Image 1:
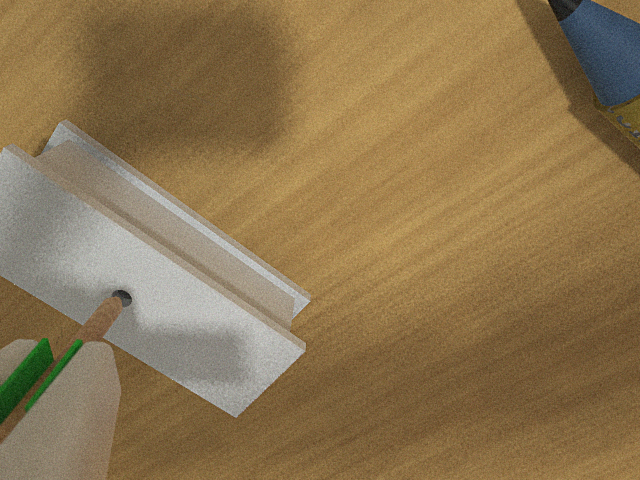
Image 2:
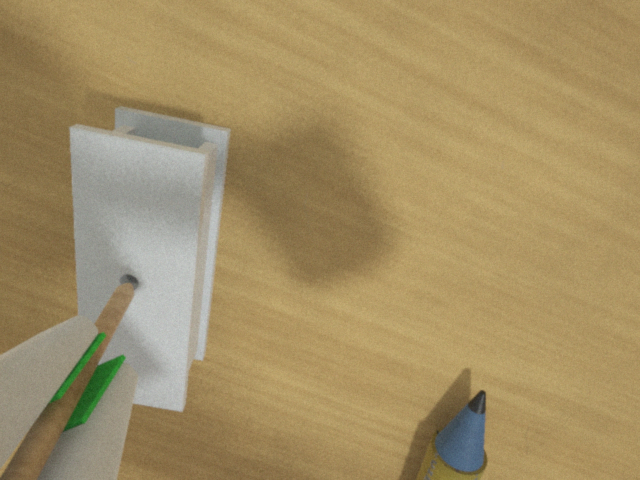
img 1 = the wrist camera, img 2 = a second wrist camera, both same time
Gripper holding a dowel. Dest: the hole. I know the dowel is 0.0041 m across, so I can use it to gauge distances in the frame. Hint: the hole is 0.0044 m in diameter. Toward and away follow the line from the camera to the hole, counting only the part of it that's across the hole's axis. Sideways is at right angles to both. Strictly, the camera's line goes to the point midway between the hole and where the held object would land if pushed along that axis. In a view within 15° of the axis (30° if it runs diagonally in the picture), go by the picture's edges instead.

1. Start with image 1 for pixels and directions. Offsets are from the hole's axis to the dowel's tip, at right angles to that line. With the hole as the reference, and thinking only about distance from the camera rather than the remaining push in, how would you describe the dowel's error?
Closer to the camera than the target

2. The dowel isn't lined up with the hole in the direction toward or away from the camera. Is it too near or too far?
Too near

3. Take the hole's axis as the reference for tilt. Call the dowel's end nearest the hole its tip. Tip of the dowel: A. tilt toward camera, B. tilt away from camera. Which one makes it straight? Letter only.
A
